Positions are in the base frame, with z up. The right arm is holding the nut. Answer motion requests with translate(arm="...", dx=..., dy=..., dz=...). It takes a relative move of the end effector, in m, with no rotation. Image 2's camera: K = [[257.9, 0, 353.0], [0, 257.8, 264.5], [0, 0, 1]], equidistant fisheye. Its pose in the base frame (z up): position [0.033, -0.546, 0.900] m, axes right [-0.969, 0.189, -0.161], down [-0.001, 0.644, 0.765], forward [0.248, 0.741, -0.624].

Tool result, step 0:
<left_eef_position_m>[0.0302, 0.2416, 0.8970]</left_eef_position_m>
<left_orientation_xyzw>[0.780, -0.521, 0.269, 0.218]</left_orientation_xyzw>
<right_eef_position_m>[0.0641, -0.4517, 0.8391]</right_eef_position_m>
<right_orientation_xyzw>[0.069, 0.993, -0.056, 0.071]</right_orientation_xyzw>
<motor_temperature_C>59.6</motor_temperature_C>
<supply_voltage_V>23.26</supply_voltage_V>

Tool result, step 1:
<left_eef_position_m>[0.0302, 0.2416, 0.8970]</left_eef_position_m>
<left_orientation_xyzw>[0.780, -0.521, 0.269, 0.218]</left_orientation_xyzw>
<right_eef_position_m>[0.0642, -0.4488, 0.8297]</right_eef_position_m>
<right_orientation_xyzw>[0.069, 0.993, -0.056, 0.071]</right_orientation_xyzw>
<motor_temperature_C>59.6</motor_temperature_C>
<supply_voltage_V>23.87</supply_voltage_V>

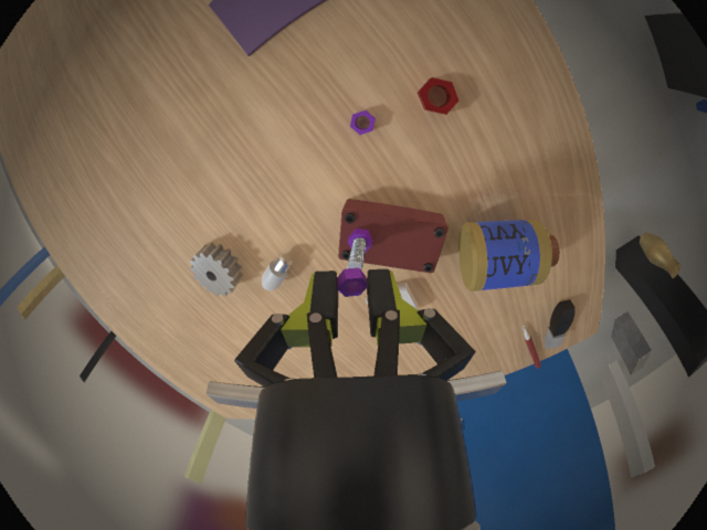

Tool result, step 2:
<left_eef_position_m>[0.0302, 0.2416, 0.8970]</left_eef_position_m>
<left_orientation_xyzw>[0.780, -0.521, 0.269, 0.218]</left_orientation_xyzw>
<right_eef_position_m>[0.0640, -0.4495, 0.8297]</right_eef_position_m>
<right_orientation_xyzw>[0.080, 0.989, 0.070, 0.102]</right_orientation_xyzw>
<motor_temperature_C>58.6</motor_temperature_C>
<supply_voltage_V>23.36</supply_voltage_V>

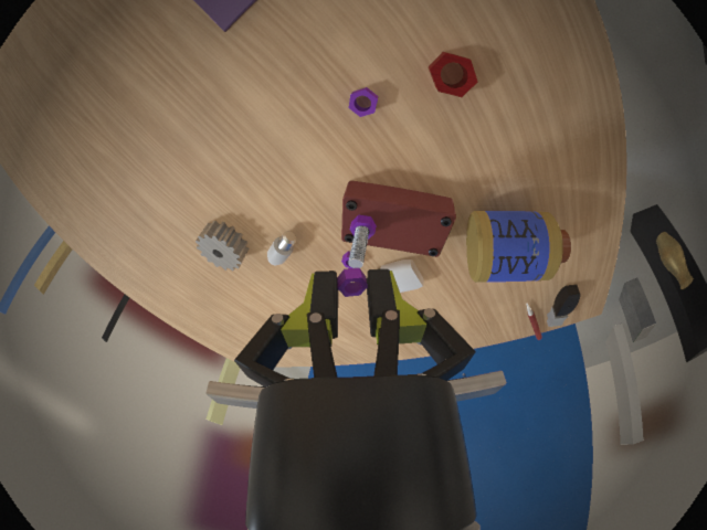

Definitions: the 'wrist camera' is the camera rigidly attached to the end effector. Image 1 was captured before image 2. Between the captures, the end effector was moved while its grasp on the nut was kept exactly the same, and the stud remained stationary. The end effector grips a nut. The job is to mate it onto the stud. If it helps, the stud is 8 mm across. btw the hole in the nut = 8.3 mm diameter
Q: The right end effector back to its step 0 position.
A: translate(arm="right", dx=0.0001, dy=-0.0022, dz=0.0094)
